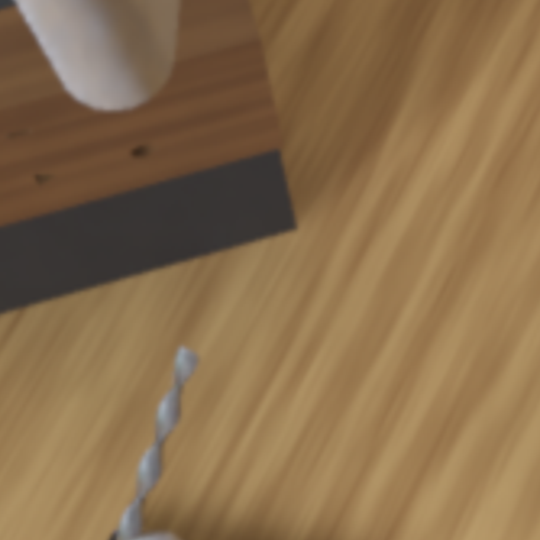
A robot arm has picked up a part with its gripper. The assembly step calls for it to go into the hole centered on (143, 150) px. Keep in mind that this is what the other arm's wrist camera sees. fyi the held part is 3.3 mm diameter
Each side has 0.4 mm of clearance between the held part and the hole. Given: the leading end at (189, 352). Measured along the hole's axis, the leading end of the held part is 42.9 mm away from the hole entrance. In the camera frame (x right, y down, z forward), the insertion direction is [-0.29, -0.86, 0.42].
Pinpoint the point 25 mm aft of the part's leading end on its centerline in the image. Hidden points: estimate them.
(134, 518)
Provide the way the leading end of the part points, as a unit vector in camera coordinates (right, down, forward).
[0.25, -0.87, 0.43]
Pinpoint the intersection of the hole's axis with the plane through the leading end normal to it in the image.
(204, 388)
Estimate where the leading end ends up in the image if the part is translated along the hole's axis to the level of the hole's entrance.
(126, 103)
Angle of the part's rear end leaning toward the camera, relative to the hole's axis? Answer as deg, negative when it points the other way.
-2
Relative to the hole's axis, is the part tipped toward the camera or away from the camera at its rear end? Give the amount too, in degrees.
away, 2°
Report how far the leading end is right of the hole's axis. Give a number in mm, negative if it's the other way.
-0.8
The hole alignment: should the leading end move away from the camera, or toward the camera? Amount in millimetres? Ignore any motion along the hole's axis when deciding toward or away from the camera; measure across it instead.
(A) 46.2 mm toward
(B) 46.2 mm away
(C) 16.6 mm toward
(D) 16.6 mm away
D
